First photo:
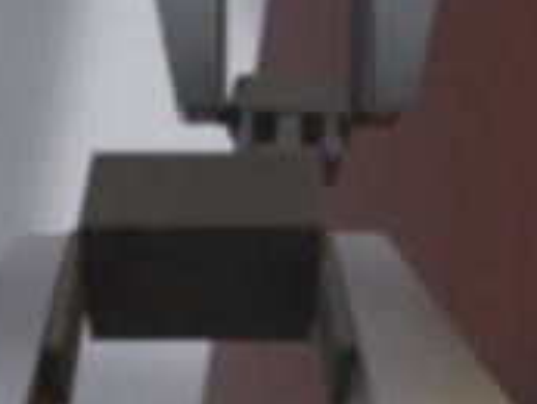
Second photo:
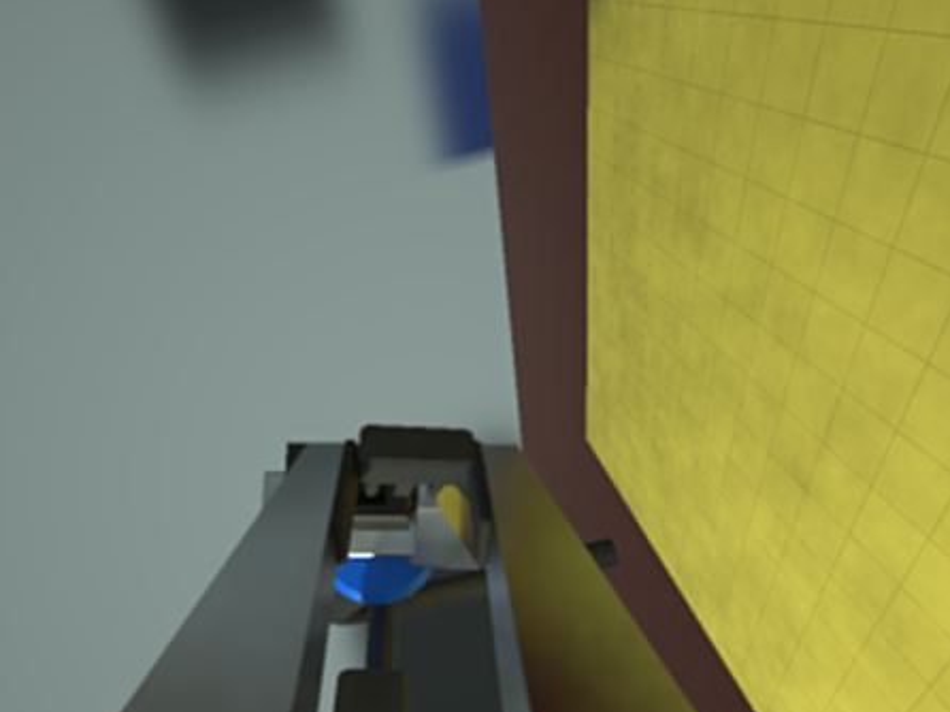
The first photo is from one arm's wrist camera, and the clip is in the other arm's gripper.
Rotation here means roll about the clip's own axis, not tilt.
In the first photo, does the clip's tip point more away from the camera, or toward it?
toward
